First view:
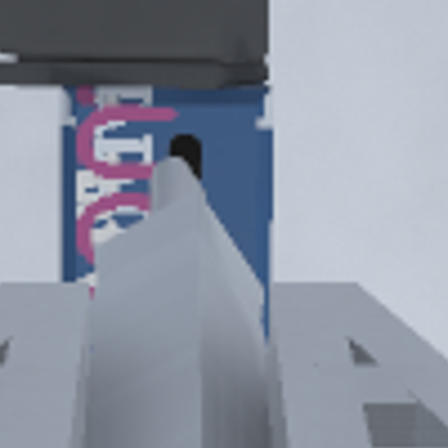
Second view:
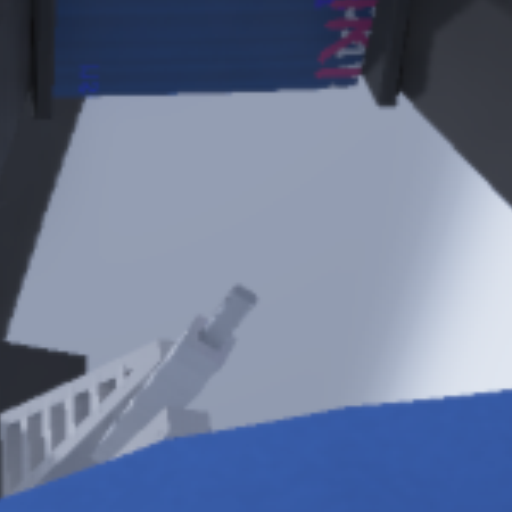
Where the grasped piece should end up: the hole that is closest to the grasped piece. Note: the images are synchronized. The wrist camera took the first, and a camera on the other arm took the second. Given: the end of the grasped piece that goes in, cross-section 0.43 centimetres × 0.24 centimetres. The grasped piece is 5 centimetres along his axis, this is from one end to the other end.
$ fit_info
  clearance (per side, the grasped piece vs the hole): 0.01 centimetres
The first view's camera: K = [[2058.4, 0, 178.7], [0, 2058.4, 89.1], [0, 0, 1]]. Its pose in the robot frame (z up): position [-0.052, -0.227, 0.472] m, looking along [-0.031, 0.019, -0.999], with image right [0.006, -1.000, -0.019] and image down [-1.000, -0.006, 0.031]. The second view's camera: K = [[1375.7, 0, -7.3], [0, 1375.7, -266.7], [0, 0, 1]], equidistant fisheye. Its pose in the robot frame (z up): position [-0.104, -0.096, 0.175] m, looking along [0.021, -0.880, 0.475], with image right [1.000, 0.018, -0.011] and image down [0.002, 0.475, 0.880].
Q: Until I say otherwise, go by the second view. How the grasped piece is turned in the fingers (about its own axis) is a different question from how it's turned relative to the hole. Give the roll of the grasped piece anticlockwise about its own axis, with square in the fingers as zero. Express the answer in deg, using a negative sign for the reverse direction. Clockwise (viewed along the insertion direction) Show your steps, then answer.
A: Across its tip, its midline runs from [233, 286] to [257, 301]
Square in the fingers, that would run from [232, 292] to [258, 296]
So it's rolled about 31° anticlockwise
=> 31

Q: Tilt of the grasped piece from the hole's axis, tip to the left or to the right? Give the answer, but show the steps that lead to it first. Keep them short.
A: Tip at [245, 294]
30 mm back along its center line: [163, 398]
If it were straight, that would be at [220, 401]
The difference has a component of 56.0 px to the left
At about 6.04 px/mm, that's 56.0 / 6.04 = 9.3 mm
Its back end leans asin(9.3 / 30) = 18° that way, so its tip points to the right
=> Right

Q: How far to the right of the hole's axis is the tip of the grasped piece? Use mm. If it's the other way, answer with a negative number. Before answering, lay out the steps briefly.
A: Tip at [245, 294], hole at [286, 36]
Gap along the axis ≈ 52.5 mm
Pushed straight in, it lands at [300, 37]
Its miss has a component of 13.8 px to the right
Scale that way ≈ 7.92 px/mm
Offset = 13.8 / 7.92 = 1.7 mm
=> 1.7

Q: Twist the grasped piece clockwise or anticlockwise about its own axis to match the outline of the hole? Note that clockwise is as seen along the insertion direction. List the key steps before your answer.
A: Across its tip, its midline runs from [233, 286] to [257, 301]
Matched to the hole, that would run from [232, 292] to [258, 296]
So it's rolled about 32° anticlockwise
=> Clockwise
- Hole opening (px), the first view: [185, 159]
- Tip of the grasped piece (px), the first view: [179, 185]
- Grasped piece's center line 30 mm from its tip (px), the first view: [179, 419]
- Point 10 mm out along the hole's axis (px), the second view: [275, 94]
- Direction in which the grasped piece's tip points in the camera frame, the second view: [0.33, -0.82, -0.46]
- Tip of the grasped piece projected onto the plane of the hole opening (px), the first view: [183, 140]

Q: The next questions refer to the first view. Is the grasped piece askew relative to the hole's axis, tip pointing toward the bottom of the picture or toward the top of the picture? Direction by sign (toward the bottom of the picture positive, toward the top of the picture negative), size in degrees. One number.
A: -19

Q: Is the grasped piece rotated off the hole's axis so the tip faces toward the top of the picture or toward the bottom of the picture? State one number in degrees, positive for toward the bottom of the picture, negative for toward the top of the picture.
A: -19
